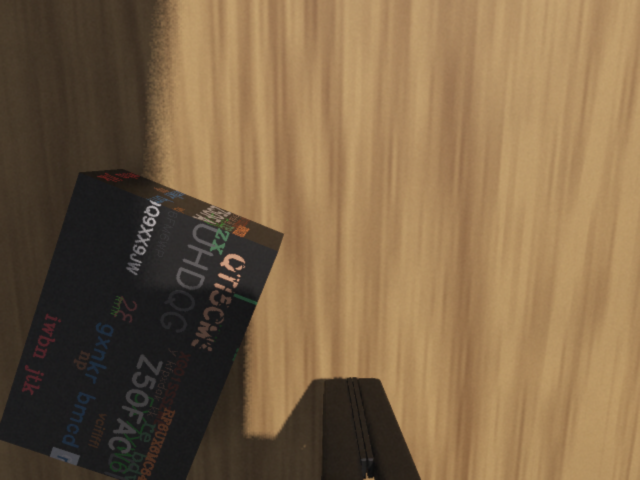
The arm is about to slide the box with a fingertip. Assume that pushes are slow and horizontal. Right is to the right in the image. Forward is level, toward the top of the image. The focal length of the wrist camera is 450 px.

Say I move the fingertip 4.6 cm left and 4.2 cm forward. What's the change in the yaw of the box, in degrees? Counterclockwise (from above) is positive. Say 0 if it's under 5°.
41

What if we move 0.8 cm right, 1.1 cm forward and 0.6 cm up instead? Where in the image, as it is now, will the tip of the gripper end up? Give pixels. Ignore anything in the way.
(386, 356)
